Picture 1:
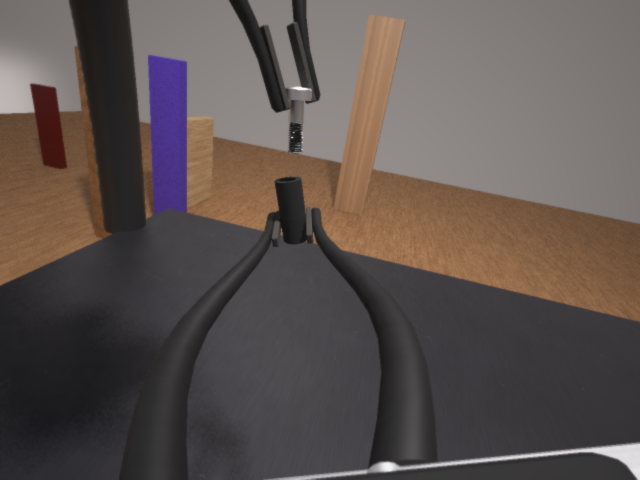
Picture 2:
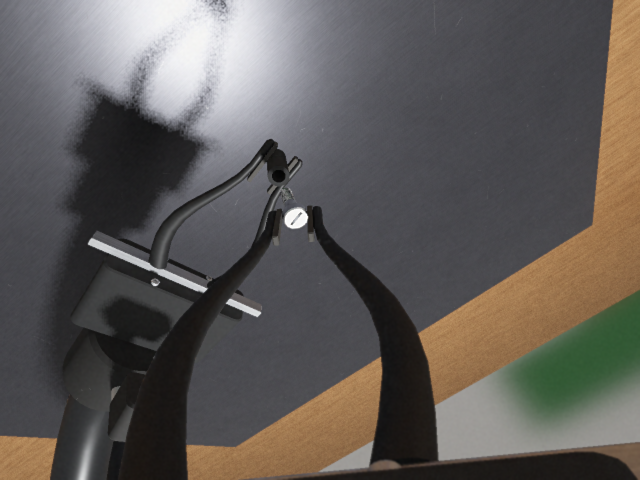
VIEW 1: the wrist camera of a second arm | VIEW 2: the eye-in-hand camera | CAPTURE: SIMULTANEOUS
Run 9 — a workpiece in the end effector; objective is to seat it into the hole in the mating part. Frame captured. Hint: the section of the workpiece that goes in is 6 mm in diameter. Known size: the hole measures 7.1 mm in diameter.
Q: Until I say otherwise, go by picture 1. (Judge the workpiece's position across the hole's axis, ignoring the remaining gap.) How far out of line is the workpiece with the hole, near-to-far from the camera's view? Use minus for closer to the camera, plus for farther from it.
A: -2.0 mm
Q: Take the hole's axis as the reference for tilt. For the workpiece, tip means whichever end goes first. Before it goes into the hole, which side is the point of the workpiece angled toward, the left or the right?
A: It's angled toward the left.
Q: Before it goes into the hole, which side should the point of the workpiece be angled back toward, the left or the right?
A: It should be angled back toward the right.
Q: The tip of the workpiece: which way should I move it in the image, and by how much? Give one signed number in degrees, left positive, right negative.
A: -9.1°
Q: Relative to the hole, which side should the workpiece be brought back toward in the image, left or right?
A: Left
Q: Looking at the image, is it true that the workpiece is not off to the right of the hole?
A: No
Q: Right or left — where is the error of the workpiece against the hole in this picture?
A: Right
